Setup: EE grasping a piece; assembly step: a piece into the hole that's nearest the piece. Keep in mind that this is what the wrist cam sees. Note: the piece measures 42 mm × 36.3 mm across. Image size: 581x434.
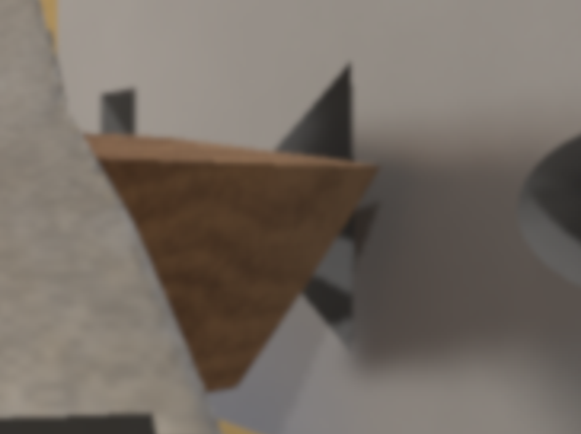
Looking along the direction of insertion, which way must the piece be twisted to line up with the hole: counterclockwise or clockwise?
counterclockwise
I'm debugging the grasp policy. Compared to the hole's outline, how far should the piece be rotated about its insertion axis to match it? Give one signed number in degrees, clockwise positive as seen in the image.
-37°
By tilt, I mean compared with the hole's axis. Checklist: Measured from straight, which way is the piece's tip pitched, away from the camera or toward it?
The tip is pitched 17° away from the camera.
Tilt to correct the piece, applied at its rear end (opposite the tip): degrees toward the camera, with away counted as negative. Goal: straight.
-17°
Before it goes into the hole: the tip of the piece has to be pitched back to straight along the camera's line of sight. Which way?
Toward the lens
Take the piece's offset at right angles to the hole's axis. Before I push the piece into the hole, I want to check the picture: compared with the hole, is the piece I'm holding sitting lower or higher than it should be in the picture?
lower
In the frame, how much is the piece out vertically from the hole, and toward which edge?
4 mm, toward the bottom edge
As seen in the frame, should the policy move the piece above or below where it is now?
Above
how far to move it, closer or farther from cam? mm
farther, 1 mm
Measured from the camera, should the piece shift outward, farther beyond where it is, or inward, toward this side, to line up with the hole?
Outward
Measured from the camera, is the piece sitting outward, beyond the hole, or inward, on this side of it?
Inward
